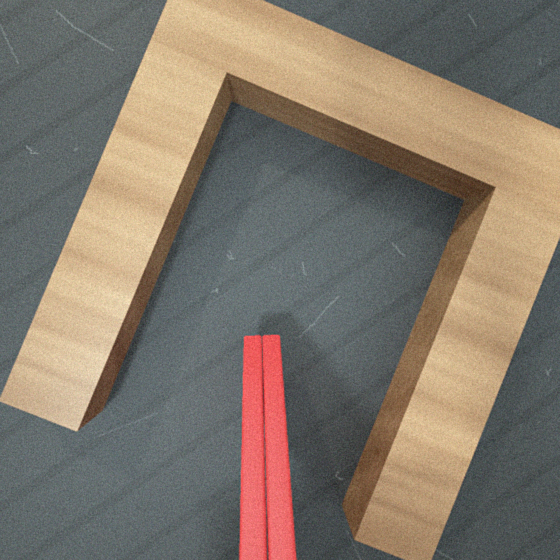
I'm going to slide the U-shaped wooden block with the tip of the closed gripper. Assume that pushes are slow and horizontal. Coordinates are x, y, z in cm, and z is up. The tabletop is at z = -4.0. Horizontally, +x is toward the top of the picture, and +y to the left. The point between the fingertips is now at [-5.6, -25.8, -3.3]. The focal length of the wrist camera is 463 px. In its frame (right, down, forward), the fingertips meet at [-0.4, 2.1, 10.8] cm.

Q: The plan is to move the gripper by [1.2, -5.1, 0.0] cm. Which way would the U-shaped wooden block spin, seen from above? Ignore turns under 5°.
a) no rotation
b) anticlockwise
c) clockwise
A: b
